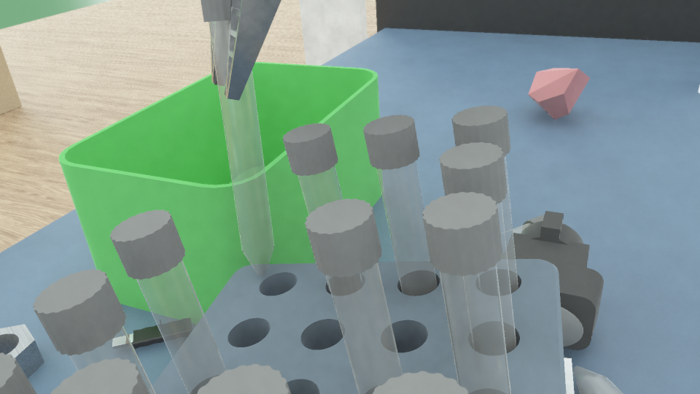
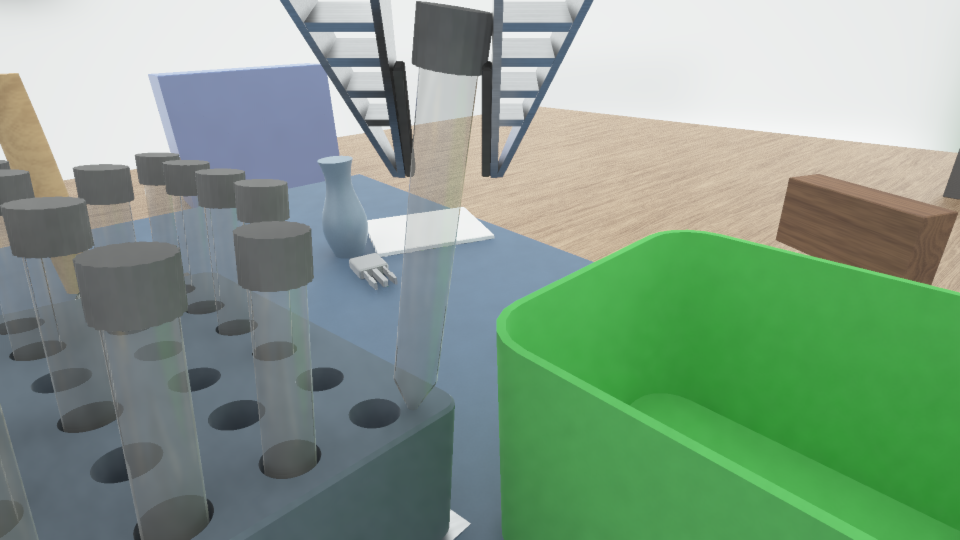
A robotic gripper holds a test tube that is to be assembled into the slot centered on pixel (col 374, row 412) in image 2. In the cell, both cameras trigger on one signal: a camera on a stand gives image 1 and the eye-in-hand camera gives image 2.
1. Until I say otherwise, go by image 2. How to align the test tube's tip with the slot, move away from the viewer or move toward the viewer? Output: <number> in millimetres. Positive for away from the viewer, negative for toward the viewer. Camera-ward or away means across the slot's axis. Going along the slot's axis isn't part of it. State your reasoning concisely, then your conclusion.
Image 2: leading end at [412, 406], slot at [374, 412]
Image 1: leading end at [261, 273], slot at [278, 283]
Let g be the gap along the axis, d the offset away from image 2's camera, and s the offset to the right in image 2
s ≈ 10.7 mm
In image 2 it looks 1.1 mm out along the axis: 0.83 g + 0.56 d - 0.02 s = 1.1
In image 1 it looks -4.7 mm across the axis (right is positive): -0.96 d - 0.28 s = -4.7
Solving: g = 0.4 mm, d = 1.8 mm
Answer: -1.8
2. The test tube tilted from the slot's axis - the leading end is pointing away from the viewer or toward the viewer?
away
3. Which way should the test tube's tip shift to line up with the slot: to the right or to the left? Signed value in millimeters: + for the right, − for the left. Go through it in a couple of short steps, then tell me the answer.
Leading end at [412, 406], slot at [374, 412]
Gap along the axis ≈ 0.4 mm
Pushed straight in, it lands at [412, 407]
Its miss has a component of 37.6 px to the right
Scale that way ≈ 3.53 px/mm
Offset = 37.6 / 3.53 = 10.7 mm
Answer: -10.7
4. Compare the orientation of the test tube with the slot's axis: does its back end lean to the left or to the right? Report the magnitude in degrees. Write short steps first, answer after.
Leading end at [412, 406]
50 mm back along its center line: [428, 254]
If it were straight, that would be at [414, 240]
The difference has a component of 12.3 px to the right
At about 4.0 px/mm, that's 12.3 / 4.0 = 3.1 mm
Its back end leans asin(3.1 / 50) = 4° that way, so its leading end points to the left
Answer: right, 4 deg
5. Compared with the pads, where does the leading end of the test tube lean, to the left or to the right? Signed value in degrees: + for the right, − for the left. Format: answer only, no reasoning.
-8
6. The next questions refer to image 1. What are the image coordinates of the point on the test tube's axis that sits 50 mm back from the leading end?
[244, 146]
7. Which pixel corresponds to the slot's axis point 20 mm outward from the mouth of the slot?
[263, 238]
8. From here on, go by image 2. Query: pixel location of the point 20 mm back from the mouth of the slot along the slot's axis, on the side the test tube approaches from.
[374, 349]
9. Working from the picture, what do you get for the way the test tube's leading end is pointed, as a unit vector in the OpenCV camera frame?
[-0.14, 0.87, 0.48]
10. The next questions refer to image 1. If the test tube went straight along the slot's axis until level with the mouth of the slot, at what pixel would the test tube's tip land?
[262, 274]
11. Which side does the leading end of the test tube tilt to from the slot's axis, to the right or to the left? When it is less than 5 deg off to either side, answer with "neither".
left
